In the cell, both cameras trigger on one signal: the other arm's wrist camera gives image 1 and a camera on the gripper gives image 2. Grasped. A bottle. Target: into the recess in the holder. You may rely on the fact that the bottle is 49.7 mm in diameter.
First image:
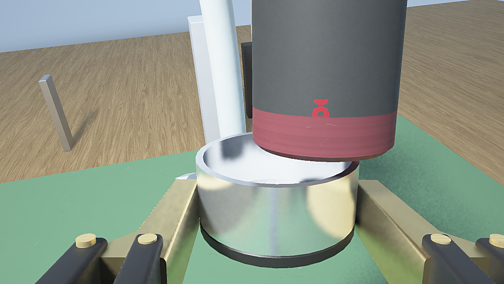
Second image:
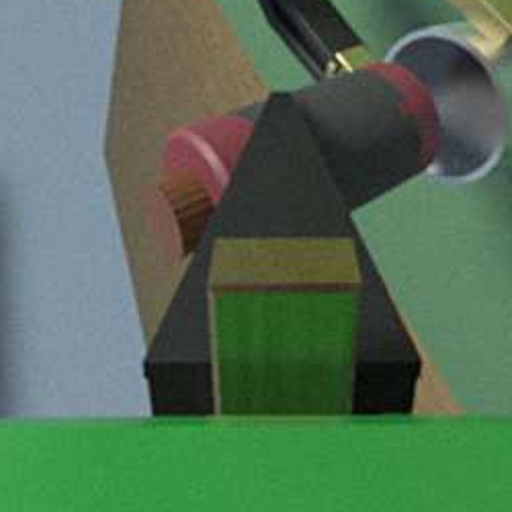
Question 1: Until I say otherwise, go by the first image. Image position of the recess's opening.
(276, 153)
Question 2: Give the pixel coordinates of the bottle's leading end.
(320, 143)
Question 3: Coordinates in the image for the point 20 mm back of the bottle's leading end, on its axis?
(323, 88)
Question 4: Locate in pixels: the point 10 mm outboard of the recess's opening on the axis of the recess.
(276, 128)
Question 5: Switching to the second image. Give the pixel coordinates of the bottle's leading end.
(393, 118)
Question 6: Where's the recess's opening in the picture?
(435, 107)
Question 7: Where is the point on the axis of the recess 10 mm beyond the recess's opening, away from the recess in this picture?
(418, 113)
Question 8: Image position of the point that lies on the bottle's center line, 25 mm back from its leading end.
(351, 137)
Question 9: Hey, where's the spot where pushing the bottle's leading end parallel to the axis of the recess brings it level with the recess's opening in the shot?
(404, 115)
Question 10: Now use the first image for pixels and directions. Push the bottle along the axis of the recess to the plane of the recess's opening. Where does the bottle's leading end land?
(320, 160)
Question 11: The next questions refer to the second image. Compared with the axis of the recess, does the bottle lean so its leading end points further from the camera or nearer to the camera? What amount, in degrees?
1° further
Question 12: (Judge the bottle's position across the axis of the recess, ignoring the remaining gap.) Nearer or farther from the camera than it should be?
farther
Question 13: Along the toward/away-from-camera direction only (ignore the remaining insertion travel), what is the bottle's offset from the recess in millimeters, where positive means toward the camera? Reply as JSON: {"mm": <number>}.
{"mm": -17.4}
